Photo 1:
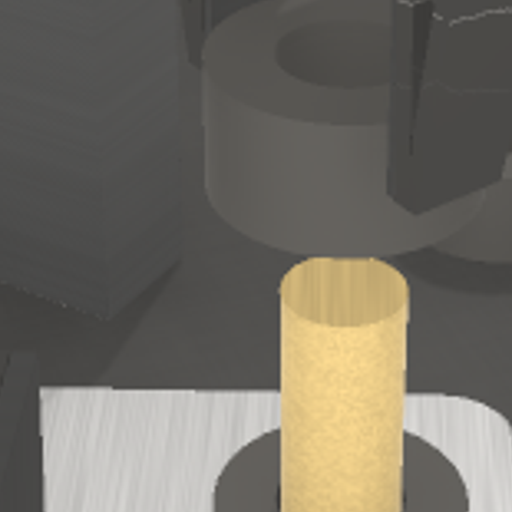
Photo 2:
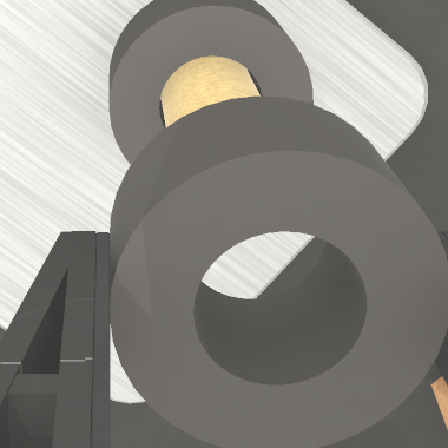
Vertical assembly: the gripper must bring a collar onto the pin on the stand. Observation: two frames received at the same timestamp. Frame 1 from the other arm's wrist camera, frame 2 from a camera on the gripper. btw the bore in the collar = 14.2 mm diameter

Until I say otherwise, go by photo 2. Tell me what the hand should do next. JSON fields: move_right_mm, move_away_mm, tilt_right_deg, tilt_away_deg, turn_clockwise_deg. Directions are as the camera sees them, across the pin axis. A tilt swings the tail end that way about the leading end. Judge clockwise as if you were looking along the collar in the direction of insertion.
{"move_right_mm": 0.0, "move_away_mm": 0.0, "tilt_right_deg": 0, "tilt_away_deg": 0, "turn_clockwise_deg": 0}
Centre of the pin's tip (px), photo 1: (344, 289)
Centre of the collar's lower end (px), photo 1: (345, 182)
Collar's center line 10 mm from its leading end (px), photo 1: (347, 94)
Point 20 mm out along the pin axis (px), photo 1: (346, 120)
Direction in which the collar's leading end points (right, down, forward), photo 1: [0.00, 0.87, 0.49]
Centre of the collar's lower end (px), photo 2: (254, 233)
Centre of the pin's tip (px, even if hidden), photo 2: (237, 182)
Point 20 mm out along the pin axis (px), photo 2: (265, 267)
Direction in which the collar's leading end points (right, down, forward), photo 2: [0.00, -0.31, 0.95]
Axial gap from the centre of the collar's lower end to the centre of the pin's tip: 1.3 cm
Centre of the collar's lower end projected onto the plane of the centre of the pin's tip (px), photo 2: (237, 182)
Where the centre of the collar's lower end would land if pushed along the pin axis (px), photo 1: (344, 289)
